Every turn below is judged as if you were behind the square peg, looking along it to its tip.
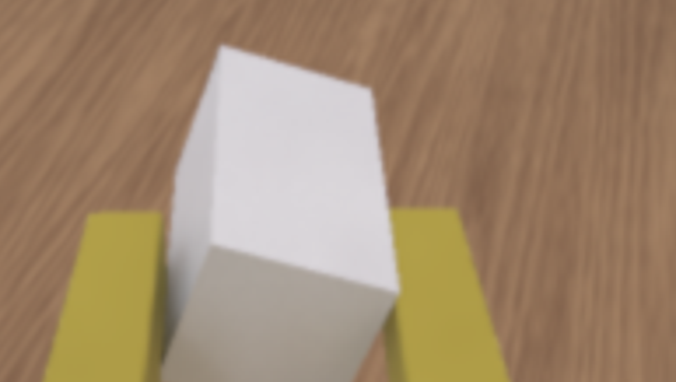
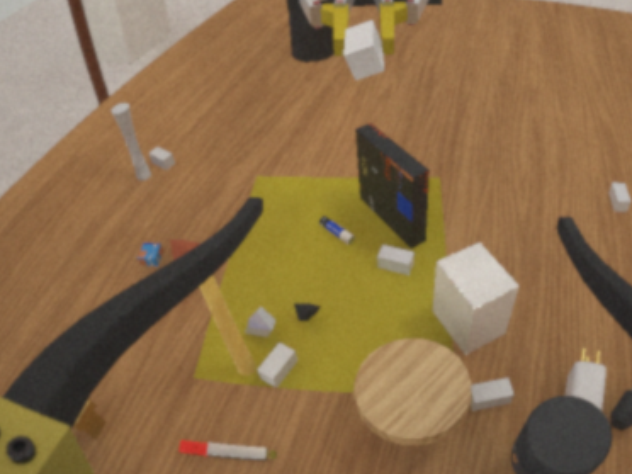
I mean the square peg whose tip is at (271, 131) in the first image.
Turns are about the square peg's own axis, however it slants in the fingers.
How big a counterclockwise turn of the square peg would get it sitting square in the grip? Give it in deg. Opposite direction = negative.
20
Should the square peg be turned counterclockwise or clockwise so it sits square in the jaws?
Counterclockwise
